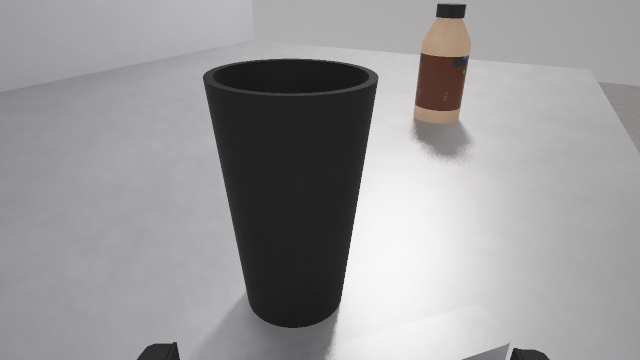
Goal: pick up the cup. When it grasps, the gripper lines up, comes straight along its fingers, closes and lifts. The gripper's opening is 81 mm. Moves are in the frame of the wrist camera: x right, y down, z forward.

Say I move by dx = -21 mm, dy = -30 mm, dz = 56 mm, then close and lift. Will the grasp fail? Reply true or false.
true
